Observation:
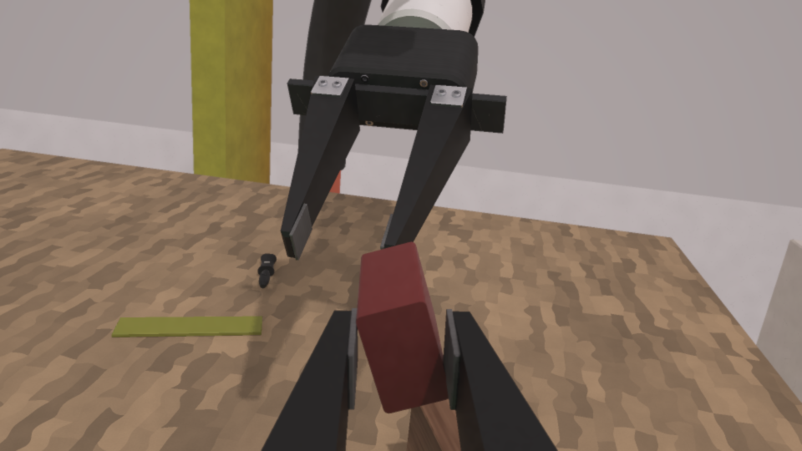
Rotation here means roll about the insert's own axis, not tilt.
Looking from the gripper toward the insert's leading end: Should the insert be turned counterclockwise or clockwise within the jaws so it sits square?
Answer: Clockwise
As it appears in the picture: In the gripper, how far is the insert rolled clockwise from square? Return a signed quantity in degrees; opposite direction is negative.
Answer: -16
